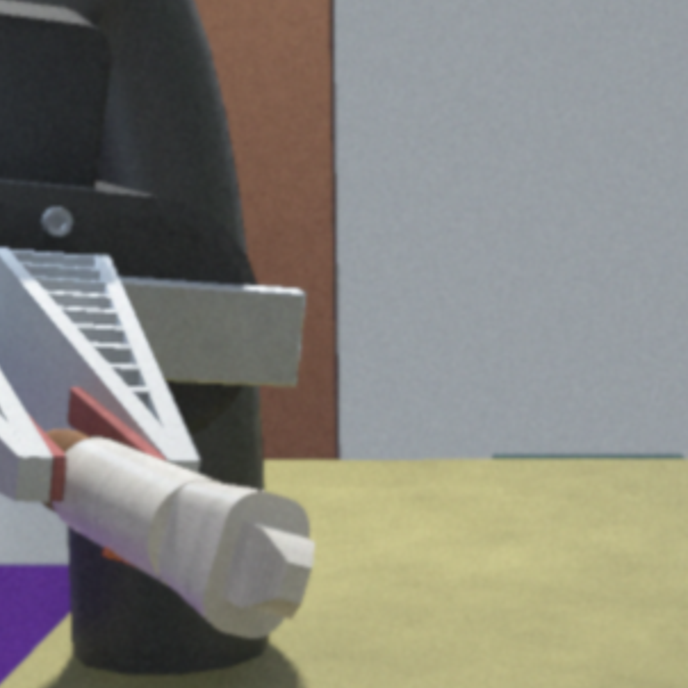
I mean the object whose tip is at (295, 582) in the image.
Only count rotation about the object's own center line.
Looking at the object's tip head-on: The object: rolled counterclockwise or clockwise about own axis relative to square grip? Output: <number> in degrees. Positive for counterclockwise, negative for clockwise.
-14
